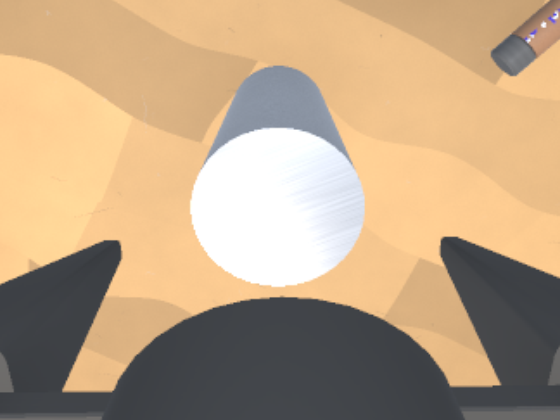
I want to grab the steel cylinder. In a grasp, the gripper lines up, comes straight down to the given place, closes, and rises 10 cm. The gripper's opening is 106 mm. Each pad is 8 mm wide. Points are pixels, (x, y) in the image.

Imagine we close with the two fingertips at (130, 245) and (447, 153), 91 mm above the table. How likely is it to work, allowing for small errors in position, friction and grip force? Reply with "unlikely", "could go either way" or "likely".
could go either way
